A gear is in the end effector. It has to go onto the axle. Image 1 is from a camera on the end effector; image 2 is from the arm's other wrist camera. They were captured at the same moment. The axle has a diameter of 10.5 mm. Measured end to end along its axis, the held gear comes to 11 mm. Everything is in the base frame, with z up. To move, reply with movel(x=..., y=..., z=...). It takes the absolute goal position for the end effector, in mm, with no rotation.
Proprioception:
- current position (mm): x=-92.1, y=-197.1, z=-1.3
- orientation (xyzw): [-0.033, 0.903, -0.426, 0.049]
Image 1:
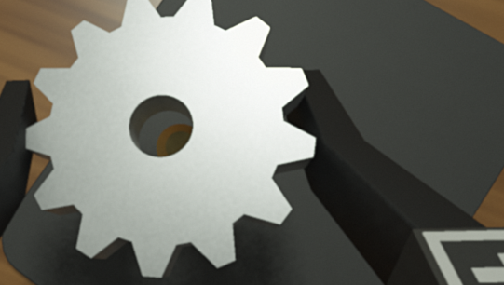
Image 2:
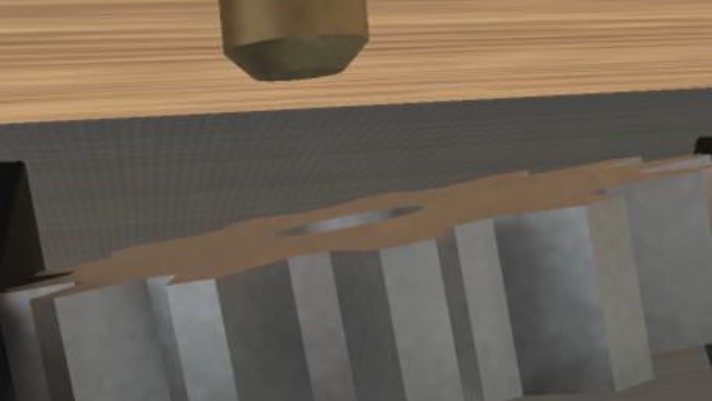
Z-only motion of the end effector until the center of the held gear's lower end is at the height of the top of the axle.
movel(x=-92.1, y=-197.1, z=-12.1)
